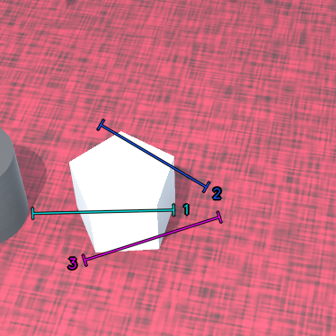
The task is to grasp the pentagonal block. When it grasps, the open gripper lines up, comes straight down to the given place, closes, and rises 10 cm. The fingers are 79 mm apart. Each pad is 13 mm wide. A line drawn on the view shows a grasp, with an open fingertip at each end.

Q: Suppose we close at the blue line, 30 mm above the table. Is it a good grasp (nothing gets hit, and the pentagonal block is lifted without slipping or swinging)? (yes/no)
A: yes
